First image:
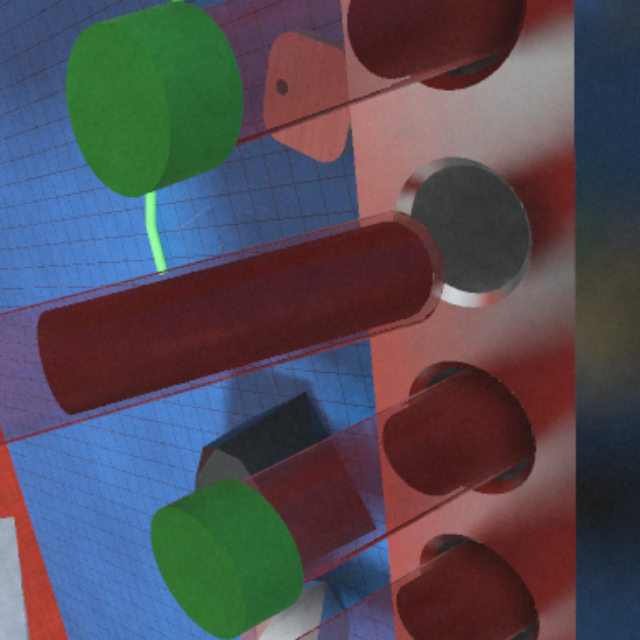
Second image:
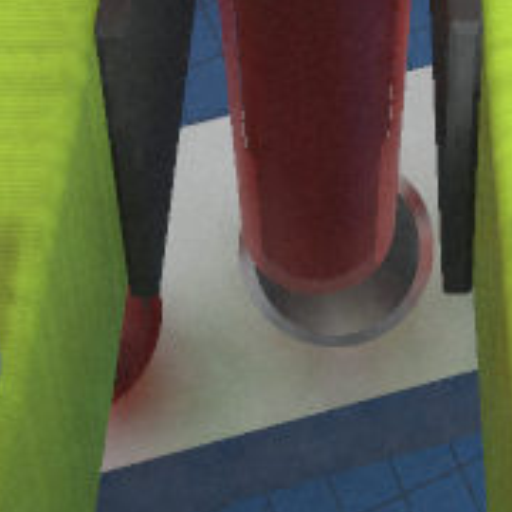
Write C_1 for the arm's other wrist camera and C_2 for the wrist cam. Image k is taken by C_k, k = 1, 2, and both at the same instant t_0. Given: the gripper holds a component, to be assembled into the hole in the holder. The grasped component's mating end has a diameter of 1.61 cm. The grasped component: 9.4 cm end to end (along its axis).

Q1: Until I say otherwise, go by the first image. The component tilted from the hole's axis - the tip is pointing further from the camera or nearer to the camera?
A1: Nearer
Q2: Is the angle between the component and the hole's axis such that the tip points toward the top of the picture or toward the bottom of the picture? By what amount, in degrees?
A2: Down, 7°
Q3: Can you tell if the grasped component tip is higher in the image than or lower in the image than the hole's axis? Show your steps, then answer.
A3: Tip at [405, 267], hole at [458, 233]
Gap along the axis ≈ 9.9 mm
Pushed straight in, it lands at [456, 244]
Its miss has a component of 9.1 px toward the bottom of the picture
Scale that way ≈ 7.14 px/mm
Offset = 9.1 / 7.14 = 1.3 mm
=> Lower
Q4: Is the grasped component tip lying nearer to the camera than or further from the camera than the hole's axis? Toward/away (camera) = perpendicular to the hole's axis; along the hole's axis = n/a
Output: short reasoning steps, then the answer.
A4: The first image: tip at [405, 267], hole at [458, 233]
The second image: tip at [318, 224], hole at [336, 245]
Let g be the gap along the axis, d the offset away from the first image's camera, and s the offset downward in the first image
s ≈ 1.3 mm
In the first image it looks 7.5 mm out along the axis: 0.67 g + 0.74 d = 7.5
In the second image it looks -1.7 mm across the axis (right is positive): -0.58 d - 0.81 s = -1.7
Solving: g = 10.0 mm, d = 1.1 mm
=> Further
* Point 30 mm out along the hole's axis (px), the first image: [295, 304]
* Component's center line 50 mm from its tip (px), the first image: [71, 359]
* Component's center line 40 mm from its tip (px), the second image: [315, 34]
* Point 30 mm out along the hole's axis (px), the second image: [331, 173]
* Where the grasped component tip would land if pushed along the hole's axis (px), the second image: [320, 245]
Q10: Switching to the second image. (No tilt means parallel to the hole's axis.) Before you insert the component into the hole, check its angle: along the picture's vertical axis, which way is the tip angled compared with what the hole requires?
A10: Down
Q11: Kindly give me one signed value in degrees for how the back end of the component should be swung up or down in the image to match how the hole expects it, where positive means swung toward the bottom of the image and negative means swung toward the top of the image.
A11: +10°
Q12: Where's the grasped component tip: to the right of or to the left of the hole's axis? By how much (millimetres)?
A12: Left, 1.7 mm
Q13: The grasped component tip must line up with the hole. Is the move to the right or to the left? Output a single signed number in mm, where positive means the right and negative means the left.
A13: 1.7
